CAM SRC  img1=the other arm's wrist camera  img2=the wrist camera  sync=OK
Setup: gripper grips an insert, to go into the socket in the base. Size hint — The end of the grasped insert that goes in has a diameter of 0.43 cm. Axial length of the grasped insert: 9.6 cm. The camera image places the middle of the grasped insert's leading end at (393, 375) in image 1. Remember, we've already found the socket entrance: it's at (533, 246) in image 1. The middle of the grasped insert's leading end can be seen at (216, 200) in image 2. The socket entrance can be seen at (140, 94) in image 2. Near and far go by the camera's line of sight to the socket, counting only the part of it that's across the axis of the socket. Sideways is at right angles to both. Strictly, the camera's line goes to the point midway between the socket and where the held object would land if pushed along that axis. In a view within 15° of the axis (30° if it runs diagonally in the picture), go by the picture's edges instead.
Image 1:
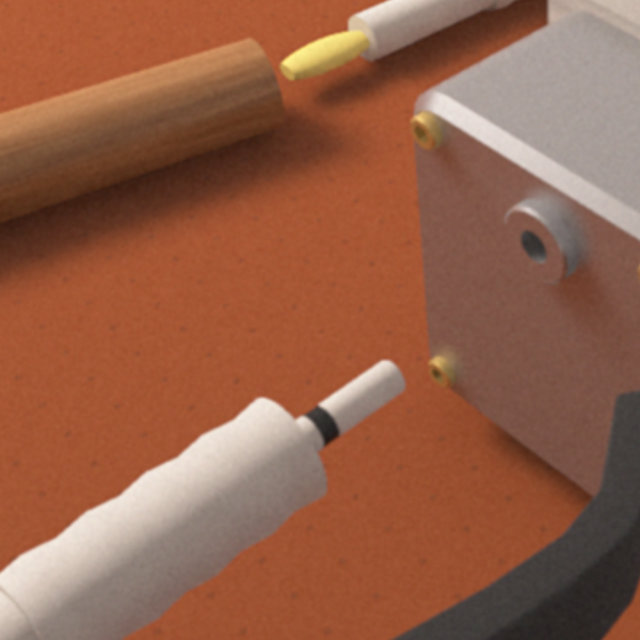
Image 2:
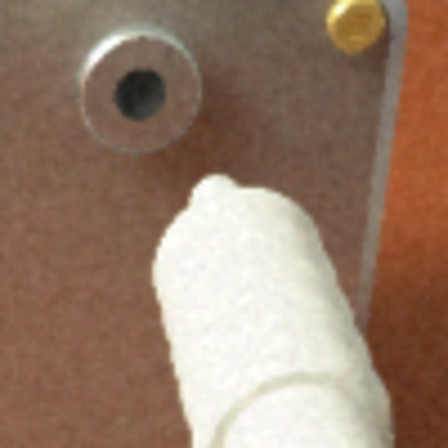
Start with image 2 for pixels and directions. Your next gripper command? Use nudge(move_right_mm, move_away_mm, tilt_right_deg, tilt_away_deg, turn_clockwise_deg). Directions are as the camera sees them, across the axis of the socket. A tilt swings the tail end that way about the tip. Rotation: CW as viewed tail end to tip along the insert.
nudge(-3.7, -1.5, 0, 0, 0)
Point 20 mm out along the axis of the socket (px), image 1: (415, 327)
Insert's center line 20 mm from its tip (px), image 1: (248, 477)
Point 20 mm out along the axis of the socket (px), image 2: (160, 169)
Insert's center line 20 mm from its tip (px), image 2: (248, 297)
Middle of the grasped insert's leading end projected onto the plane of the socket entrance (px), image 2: (182, 96)
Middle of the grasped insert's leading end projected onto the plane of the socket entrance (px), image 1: (555, 262)

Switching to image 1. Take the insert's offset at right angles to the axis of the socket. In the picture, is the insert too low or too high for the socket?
It's too low in the picture.

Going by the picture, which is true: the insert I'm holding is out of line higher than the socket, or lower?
lower
